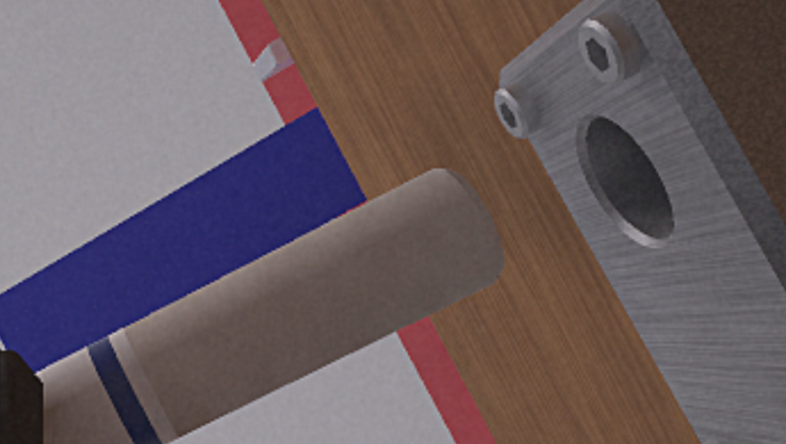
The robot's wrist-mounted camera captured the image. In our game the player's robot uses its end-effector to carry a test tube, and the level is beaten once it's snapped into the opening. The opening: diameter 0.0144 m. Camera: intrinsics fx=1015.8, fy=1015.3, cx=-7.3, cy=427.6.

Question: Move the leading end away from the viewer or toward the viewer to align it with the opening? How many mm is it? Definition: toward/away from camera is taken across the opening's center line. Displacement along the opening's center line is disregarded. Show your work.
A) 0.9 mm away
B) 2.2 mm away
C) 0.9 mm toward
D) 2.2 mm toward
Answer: Leading end at (471,222), opening at (622,182)
Gap along the axis ≈ 15.1 mm
Pushed straight in, it lands at (611,145)
Its miss has a component of 9.2 px toward the viewer
Scale that way ≈ 4.24 px/mm
Offset = 9.2 / 4.24 = 2.2 mm
=> B

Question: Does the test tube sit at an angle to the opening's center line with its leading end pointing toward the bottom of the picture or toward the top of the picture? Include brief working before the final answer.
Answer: Leading end at (471,222)
30 mm back along its center line: (211,353)
If it were straight, that would be at (215,362)
The difference has a component of 9.7 px toward the top of the picture
At about 9.01 px/mm, that's 9.7 / 9.01 = 1.1 mm
Its back end leans asin(1.1 / 30) = 2° that way, so its leading end points toward the bottom of the picture
=> down

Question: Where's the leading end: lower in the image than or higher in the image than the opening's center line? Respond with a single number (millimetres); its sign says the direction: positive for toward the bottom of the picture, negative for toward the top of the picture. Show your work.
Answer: Leading end at (471,222), opening at (622,182)
Gap along the axis ≈ 15.1 mm
Pushed straight in, it lands at (611,145)
Its miss has a component of 37.4 px toward the top of the picture
Scale that way ≈ 9.71 px/mm
Offset = 37.4 / 9.71 = 3.9 mm
=> -3.9

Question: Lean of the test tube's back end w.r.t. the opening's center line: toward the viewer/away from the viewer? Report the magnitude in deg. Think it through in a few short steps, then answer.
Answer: If it were straight, the test tube would be seen about 75° from end-on
It's seen about 73° from end-on
Its back end leans 75 - 73 = 2° toward the viewer, so its leading end points away from the viewer
=> toward, 2 degrees
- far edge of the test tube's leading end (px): (455,231)
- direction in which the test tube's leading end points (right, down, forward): [0.88, -0.45, -0.17]
